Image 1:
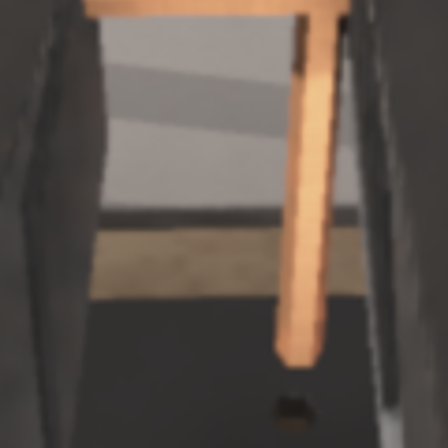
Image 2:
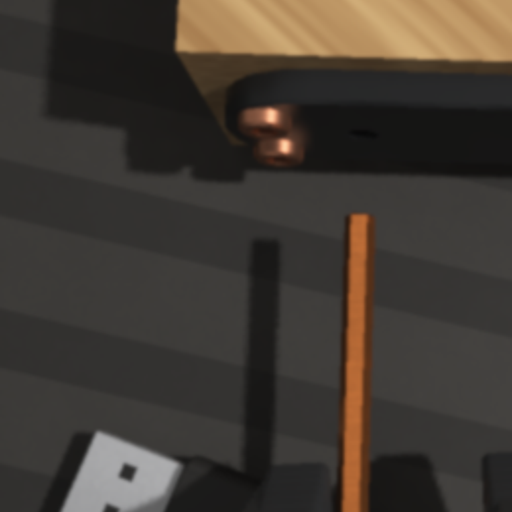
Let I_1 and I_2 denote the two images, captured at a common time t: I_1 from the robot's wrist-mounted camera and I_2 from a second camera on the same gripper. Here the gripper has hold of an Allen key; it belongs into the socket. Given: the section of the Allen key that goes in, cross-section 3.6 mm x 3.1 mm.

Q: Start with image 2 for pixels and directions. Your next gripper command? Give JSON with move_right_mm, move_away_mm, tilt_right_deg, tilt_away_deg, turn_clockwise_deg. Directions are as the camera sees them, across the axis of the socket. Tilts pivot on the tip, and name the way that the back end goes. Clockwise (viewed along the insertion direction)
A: {"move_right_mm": 0.0, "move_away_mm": 0.0, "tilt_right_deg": 0, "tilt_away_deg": 0, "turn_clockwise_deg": 0}
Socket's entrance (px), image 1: (294,413)
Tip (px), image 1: (299,349)
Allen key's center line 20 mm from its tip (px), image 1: (308,202)
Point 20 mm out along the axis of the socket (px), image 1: (305,277)
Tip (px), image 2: (360,215)
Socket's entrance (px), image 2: (362,134)
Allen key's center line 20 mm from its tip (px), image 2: (355,388)
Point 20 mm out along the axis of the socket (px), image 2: (356,303)
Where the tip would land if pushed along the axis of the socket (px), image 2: (362,134)
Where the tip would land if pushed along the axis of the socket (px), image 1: (294,413)
